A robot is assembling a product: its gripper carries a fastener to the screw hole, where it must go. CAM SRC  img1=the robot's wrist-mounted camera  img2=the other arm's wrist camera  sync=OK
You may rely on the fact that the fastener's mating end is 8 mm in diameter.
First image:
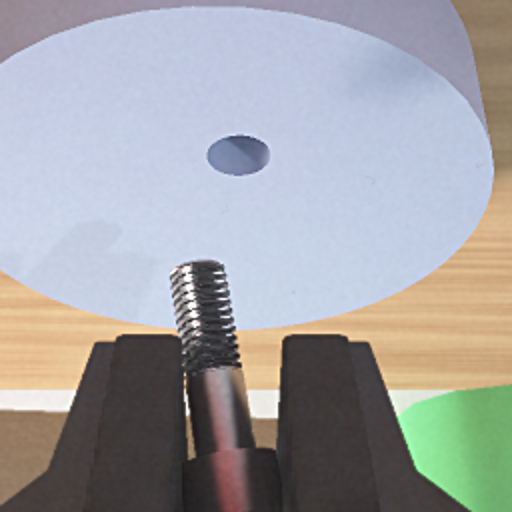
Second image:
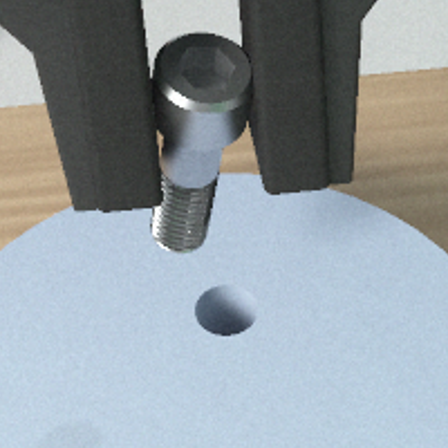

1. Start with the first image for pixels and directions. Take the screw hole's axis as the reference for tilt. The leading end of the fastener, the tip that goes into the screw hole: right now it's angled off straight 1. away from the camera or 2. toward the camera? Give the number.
2

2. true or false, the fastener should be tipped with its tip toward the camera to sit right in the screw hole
false

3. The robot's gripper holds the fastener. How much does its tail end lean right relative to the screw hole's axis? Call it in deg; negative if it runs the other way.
9

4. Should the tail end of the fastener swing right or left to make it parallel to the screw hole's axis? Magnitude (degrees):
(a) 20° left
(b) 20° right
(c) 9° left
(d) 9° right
c

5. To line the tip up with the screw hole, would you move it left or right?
right

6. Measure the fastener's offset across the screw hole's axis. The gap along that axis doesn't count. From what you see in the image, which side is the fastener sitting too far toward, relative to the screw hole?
The left
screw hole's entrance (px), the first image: (238, 156)
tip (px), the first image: (197, 270)
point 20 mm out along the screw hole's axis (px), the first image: (239, 275)
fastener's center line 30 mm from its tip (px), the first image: (232, 491)
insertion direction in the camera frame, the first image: [0.00, -0.90, 0.43]
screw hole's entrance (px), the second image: (226, 309)
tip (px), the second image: (178, 231)
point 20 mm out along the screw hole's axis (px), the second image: (220, 222)
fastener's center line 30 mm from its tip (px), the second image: (202, 89)
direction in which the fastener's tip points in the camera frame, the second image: [-0.15, 0.45, 0.88]
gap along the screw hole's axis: 0.019 m
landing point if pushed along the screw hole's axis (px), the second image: (187, 315)
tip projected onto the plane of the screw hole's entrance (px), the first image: (199, 157)

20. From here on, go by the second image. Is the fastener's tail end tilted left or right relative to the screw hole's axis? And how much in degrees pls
right, 9°

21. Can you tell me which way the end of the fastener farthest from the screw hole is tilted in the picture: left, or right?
Right
